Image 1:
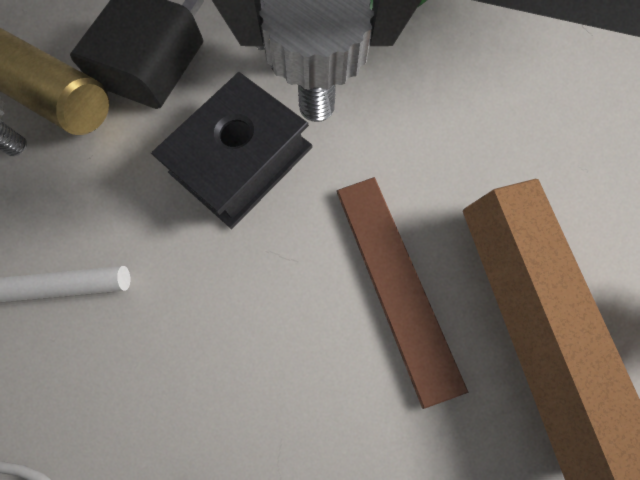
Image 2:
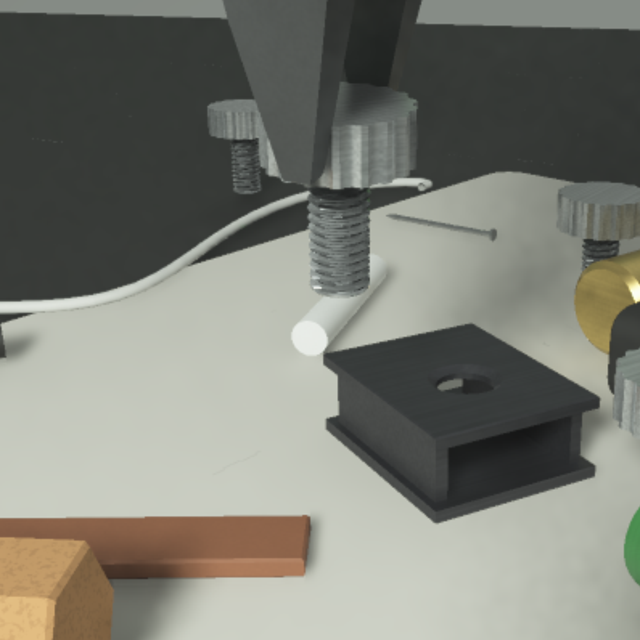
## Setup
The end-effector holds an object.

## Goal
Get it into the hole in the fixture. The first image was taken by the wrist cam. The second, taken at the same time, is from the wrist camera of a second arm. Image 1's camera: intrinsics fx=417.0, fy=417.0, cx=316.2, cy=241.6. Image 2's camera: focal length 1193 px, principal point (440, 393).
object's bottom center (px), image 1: (316, 108)
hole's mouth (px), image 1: (233, 131)
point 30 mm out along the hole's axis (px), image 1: (211, 84)
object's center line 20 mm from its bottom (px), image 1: (316, 62)
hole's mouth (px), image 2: (465, 378)
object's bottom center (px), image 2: (339, 286)
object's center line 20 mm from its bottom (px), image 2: (338, 188)
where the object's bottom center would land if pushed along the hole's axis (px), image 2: (344, 439)
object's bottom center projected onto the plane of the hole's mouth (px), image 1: (323, 158)

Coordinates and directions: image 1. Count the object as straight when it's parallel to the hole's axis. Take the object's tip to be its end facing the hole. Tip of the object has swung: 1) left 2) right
1

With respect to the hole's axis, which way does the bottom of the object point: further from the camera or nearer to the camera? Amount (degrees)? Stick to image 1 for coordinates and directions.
1 degree nearer

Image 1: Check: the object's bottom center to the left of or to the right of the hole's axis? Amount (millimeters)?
32.1 mm right

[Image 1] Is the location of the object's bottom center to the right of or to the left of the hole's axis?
right

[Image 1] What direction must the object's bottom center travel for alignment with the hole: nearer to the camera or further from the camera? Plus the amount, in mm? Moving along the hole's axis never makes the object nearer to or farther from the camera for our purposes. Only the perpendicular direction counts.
25.6 mm further

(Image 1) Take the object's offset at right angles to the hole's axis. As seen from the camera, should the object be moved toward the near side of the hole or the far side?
far

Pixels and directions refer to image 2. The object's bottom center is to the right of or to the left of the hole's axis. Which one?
left

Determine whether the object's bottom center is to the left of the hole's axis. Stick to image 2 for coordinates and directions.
yes
